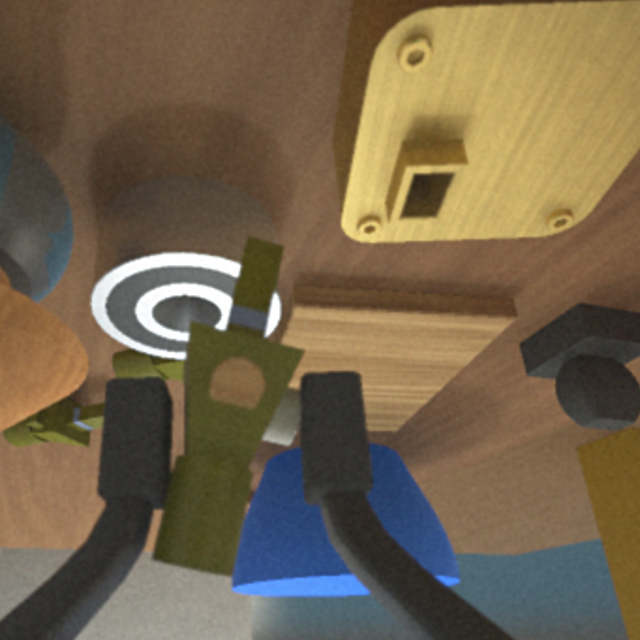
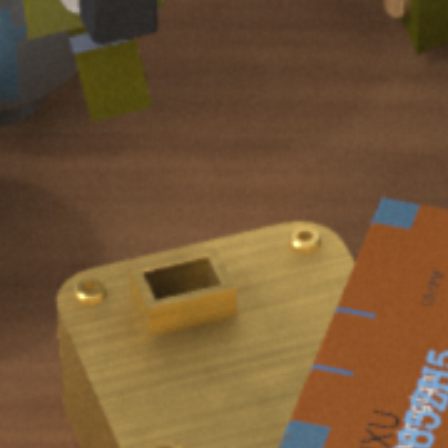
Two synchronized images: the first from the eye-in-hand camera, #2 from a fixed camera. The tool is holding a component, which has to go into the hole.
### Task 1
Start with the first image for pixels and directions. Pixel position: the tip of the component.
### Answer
(261, 255)

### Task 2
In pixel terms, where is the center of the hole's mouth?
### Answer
(426, 197)

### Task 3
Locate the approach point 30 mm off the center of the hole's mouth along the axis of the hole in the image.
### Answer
(457, 353)

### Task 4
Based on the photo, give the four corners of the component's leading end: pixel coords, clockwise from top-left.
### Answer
(248, 236), (283, 245), (272, 272), (240, 264)

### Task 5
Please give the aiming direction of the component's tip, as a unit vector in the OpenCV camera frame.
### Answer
[0.20, -0.94, 0.27]

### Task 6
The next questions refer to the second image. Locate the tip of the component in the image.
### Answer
(120, 106)

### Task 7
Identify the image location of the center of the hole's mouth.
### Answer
(182, 277)

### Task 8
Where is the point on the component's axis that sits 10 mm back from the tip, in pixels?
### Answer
(105, 49)

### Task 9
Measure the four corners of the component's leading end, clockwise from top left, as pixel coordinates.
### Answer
(90, 105), (147, 91), (151, 107), (93, 121)

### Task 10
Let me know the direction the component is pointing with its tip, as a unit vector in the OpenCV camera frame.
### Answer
[0.21, 0.87, 0.45]

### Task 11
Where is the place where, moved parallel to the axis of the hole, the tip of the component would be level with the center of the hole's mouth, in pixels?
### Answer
(123, 162)

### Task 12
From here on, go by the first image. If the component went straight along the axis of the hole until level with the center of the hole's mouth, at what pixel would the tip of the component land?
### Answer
(258, 203)

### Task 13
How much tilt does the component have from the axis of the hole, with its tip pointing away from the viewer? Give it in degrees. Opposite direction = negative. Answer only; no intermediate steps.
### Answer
-4

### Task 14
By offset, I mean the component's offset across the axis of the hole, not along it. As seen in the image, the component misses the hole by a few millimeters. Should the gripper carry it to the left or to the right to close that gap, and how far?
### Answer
To the right, 27.7 mm

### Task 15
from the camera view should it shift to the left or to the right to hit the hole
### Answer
to the right

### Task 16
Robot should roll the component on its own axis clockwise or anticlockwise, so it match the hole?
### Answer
anticlockwise

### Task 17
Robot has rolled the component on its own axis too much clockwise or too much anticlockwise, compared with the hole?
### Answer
clockwise

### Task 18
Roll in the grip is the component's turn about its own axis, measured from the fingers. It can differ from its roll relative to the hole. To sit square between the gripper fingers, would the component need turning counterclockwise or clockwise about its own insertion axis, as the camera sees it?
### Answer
Counterclockwise

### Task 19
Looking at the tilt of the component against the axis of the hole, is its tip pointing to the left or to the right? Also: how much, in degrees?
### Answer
14 degrees right

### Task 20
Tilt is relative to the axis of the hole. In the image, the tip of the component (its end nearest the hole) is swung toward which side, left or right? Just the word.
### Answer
right

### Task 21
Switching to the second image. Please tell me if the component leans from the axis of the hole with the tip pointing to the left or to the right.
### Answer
right

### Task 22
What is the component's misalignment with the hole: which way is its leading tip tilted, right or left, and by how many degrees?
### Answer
Right, 11 degrees
